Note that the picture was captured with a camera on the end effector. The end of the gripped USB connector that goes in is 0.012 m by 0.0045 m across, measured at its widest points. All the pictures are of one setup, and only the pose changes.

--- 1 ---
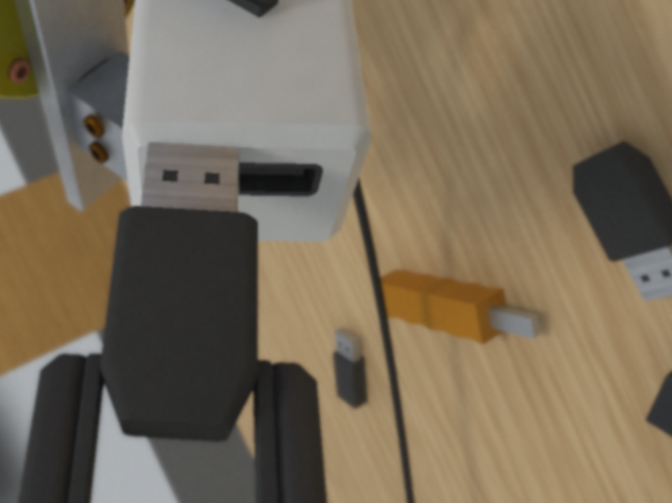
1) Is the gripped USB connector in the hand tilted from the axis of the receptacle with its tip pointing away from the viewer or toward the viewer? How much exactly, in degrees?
0°
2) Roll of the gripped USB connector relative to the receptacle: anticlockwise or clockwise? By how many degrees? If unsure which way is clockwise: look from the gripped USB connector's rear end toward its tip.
2° clockwise

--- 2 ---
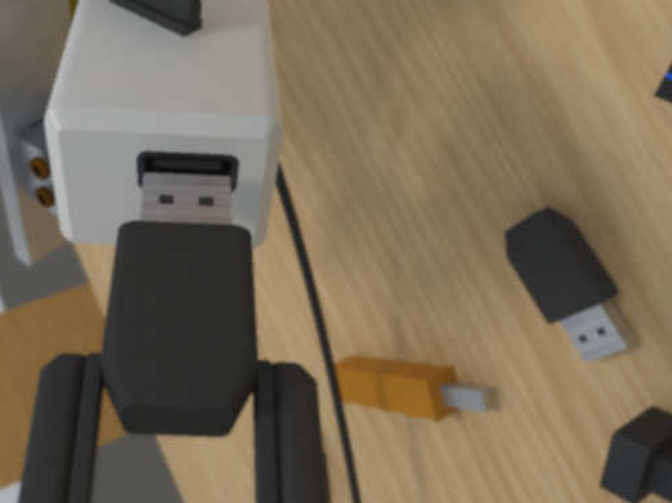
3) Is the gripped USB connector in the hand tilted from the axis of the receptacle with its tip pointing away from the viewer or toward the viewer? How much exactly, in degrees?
0°
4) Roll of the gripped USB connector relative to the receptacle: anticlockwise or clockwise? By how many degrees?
0°

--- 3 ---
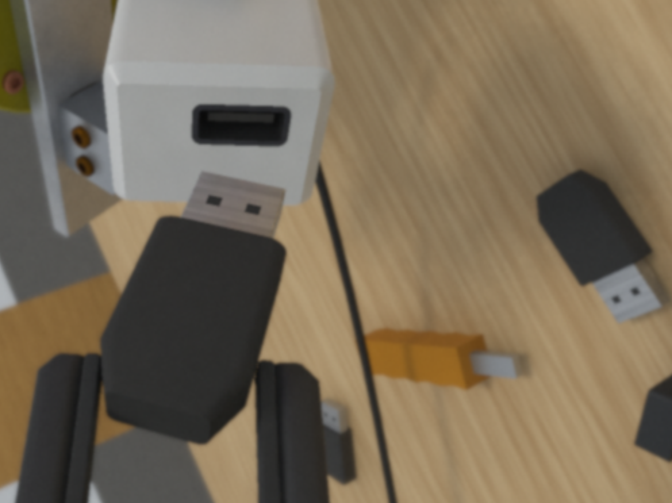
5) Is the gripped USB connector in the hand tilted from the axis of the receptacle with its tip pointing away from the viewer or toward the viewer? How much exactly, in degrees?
2° away
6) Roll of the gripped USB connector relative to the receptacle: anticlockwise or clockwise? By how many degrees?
1° clockwise

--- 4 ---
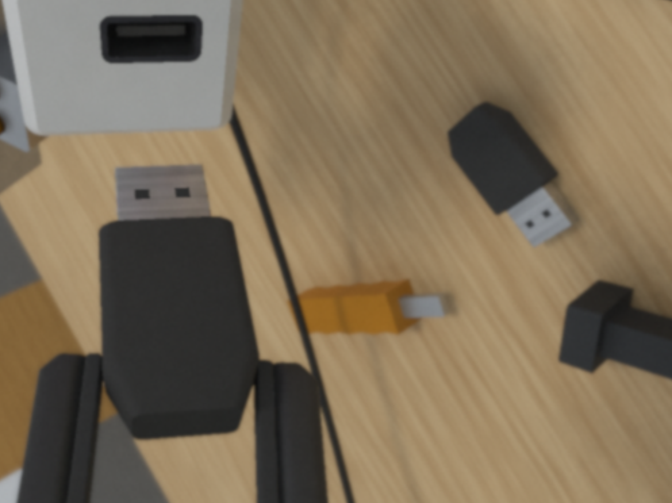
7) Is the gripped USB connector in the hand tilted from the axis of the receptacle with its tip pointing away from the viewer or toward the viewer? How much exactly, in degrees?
3° toward
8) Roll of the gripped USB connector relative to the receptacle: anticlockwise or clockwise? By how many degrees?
0°

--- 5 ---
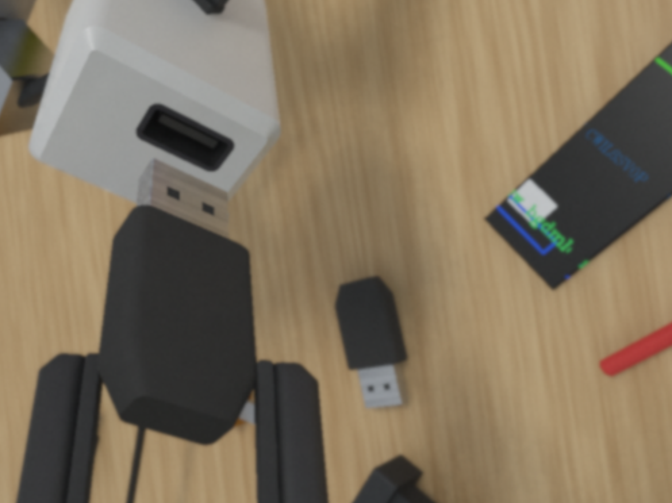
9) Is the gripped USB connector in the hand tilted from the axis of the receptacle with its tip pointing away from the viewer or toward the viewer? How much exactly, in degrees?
0°
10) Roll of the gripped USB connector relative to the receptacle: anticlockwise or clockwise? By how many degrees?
0°

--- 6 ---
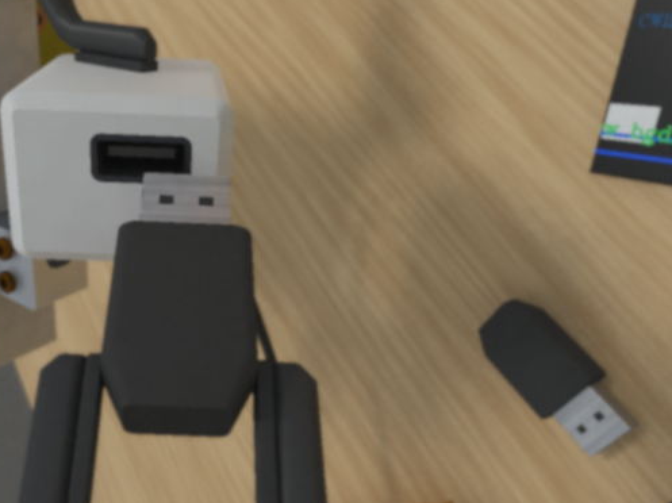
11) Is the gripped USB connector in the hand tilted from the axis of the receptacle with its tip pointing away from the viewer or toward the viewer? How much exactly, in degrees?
22° toward
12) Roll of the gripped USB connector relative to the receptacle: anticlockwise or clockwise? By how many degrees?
0°

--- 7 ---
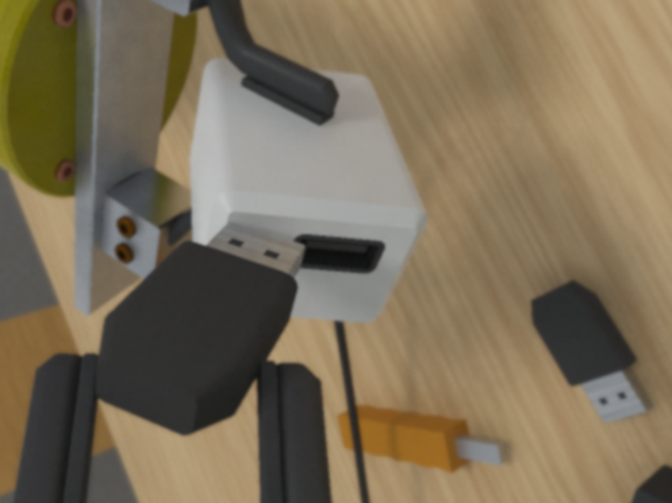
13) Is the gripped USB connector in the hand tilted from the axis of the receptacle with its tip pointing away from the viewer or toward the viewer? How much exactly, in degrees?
21° away
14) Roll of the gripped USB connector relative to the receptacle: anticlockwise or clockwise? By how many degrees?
3° anticlockwise

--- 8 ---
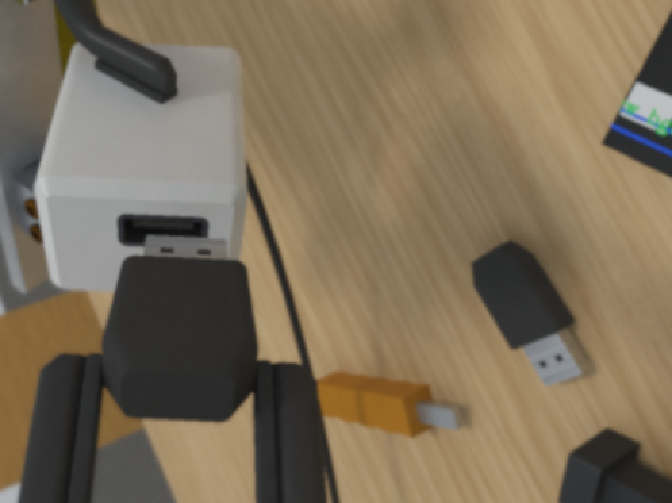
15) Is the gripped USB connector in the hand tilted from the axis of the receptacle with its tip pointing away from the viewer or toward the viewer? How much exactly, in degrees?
21° away
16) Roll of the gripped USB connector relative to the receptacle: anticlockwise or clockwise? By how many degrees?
0°
